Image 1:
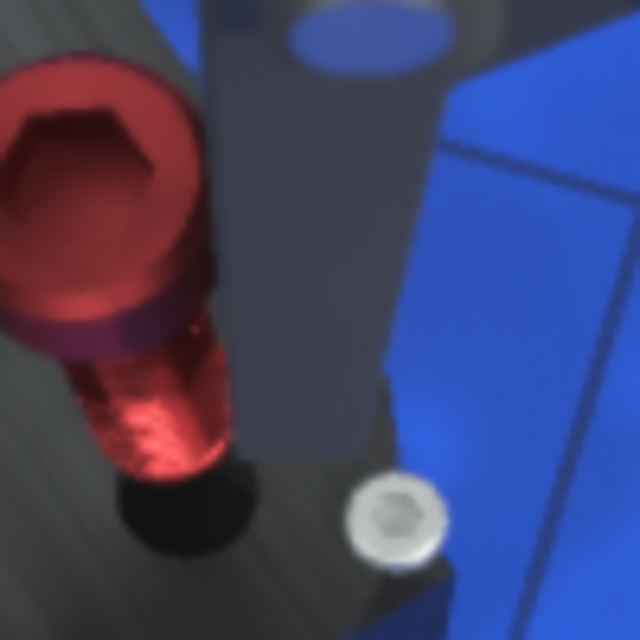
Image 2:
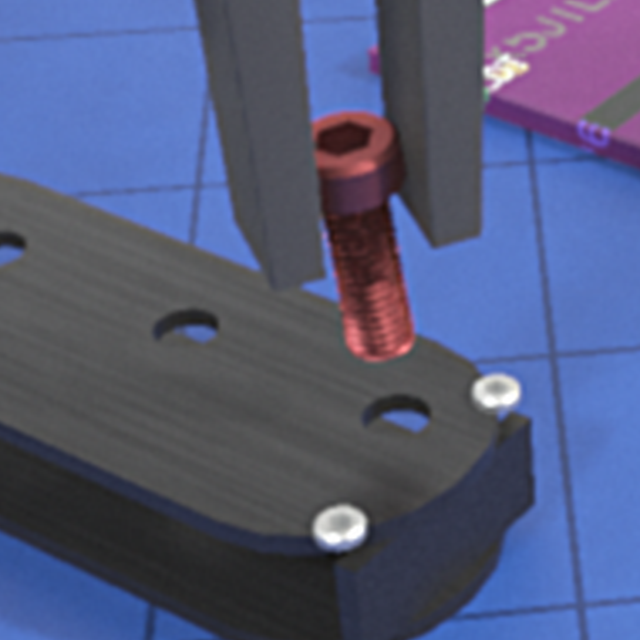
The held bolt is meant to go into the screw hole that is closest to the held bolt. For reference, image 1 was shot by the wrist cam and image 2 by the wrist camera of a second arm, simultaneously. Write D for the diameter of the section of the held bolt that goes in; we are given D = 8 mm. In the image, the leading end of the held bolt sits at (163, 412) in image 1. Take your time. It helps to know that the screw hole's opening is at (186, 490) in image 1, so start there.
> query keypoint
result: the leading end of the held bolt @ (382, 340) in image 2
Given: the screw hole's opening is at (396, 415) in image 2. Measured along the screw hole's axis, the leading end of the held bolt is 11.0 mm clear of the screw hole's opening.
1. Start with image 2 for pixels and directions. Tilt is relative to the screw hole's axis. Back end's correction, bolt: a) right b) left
a

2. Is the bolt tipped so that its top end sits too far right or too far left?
left
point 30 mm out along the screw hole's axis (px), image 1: (158, 264)
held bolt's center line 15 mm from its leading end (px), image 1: (121, 302)
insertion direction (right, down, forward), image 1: [-0.03, 0.27, 0.96]
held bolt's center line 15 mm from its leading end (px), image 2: (362, 238)
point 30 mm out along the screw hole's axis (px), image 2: (376, 204)
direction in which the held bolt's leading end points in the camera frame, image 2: [0.04, 0.82, 0.57]
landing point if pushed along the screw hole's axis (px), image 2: (389, 415)
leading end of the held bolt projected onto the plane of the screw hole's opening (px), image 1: (174, 484)
